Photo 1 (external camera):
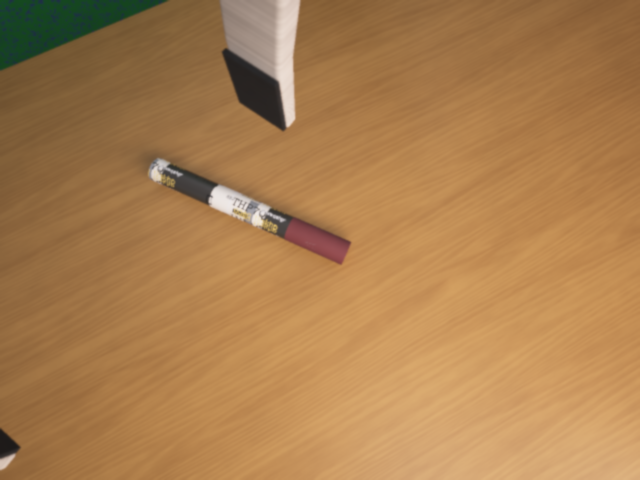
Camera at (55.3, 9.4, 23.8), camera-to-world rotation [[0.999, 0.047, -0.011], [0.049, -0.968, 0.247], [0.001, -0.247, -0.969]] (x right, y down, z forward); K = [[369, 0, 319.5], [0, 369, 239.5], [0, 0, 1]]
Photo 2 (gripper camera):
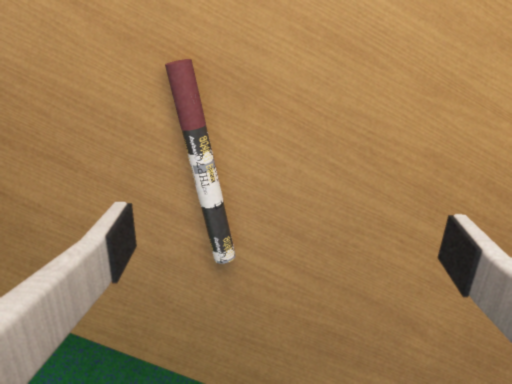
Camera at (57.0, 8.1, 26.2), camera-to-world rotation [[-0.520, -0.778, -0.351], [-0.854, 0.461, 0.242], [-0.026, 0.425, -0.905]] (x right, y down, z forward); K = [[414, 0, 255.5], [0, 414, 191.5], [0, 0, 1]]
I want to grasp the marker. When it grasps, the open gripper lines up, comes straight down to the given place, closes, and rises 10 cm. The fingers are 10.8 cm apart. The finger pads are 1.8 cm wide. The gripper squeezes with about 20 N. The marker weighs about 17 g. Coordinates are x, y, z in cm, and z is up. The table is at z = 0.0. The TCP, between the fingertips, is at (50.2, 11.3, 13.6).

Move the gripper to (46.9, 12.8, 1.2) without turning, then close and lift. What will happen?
A finger hits the marker on the way in.

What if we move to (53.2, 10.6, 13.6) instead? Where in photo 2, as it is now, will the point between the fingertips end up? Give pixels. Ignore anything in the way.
(263, 152)

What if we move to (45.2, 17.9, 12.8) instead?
(214, 370)

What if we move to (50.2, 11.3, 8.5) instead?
(283, 174)
